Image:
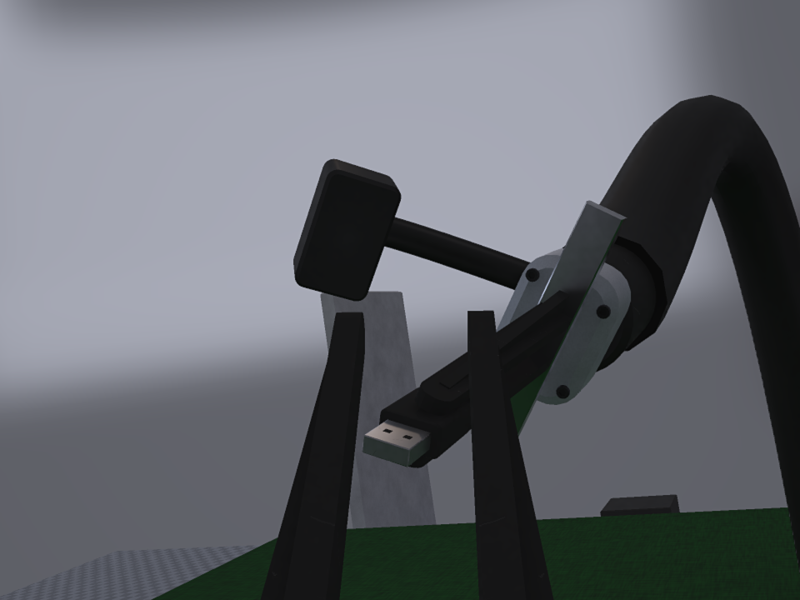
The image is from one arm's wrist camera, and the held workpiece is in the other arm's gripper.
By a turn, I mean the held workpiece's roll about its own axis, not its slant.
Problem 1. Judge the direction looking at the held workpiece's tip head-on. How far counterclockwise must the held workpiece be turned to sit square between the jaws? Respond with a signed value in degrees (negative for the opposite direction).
-16
